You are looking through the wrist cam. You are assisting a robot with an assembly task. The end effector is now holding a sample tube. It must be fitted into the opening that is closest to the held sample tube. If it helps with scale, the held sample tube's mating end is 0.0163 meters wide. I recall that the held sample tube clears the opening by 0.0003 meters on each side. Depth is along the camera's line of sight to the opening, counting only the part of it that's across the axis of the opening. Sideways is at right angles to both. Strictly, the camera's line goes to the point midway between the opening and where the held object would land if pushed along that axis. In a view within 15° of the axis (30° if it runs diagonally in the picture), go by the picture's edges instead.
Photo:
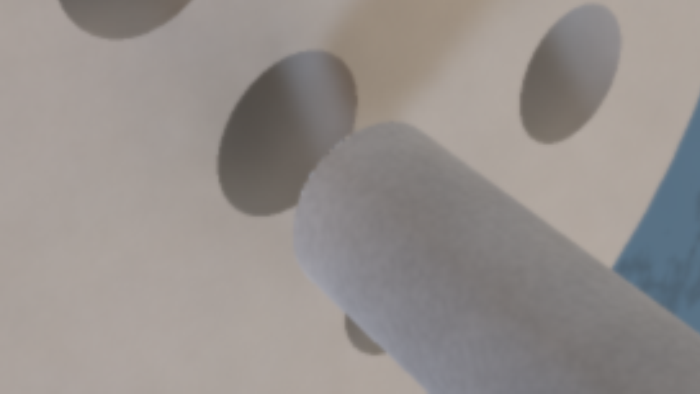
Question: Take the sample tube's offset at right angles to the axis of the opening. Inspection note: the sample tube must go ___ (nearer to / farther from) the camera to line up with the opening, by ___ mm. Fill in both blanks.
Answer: Nearer to, 2 mm

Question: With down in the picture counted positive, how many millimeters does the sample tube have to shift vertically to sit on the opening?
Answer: -1 mm

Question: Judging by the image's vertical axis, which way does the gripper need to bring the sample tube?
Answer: Up

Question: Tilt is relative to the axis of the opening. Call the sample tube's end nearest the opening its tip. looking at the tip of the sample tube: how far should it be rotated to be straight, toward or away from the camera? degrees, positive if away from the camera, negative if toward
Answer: -6°
